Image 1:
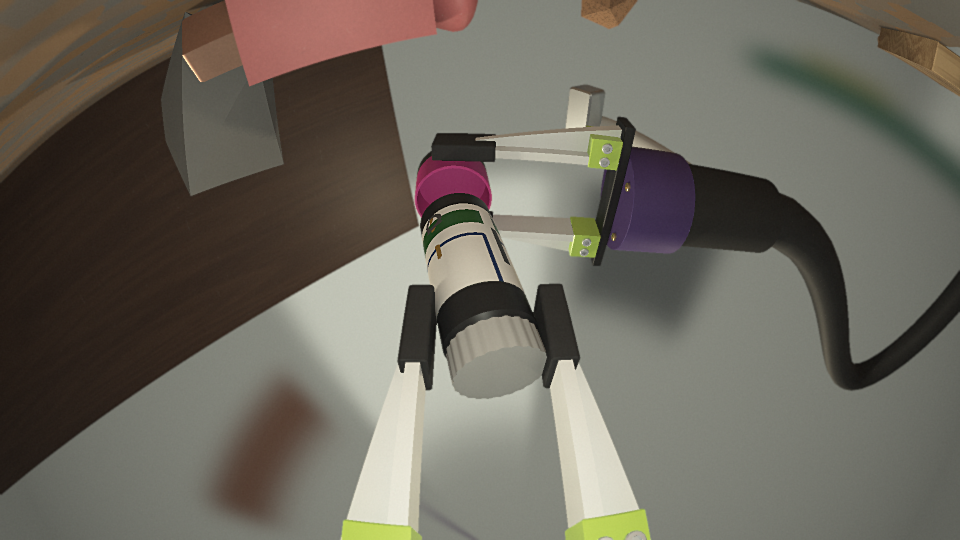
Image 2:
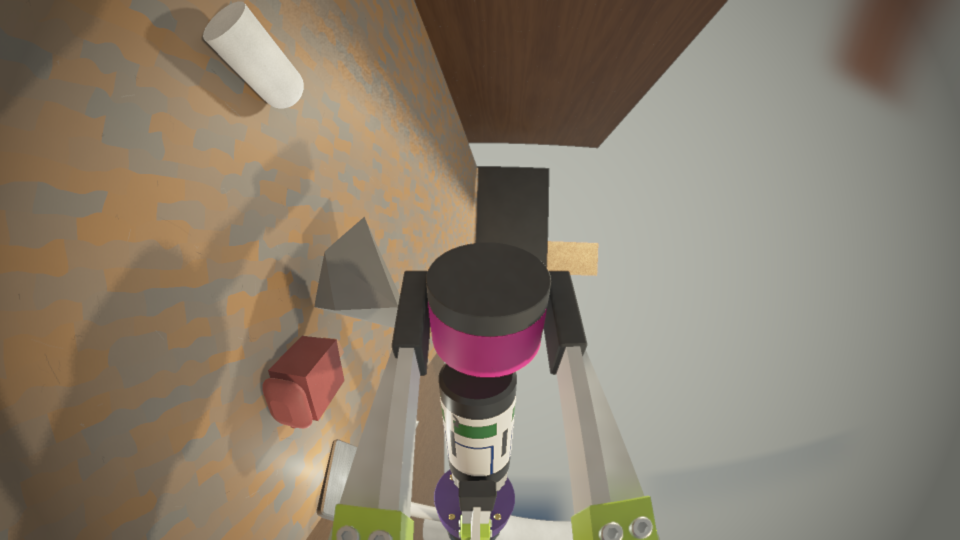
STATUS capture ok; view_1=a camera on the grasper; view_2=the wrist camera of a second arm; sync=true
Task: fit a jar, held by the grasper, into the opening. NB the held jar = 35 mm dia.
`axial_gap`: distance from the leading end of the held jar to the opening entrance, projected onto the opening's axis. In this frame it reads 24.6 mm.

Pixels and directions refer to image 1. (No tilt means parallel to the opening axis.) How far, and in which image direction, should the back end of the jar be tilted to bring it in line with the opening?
8° to the left
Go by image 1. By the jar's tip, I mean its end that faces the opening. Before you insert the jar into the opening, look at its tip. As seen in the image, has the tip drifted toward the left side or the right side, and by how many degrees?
The left side, 8 degrees
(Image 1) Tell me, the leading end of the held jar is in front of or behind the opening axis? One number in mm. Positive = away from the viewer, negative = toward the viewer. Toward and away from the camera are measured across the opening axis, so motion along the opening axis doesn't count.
-3.4
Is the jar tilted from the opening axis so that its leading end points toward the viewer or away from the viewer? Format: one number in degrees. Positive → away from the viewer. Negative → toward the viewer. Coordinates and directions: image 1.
-1
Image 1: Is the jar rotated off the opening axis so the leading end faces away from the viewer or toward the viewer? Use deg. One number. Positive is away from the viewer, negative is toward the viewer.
-1
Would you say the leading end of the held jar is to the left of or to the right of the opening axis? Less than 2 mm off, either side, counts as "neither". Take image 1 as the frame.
neither
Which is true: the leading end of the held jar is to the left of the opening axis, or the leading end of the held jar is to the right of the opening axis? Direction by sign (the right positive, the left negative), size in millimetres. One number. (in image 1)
0.2
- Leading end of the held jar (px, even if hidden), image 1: [455, 221]
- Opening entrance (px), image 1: [453, 200]
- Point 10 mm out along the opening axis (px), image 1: [454, 210]
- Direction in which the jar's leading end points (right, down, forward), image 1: [-0.22, -0.68, 0.70]
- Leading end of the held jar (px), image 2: [477, 373]
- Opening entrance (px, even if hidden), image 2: [486, 334]
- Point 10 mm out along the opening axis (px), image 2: [486, 351]
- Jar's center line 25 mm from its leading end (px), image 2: [478, 409]
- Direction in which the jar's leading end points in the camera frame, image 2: [-0.01, -0.88, -0.47]
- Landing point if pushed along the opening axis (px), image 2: [478, 334]
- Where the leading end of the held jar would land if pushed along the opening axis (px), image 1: [453, 195]
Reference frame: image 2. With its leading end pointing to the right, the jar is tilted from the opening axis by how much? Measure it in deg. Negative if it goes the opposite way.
-1
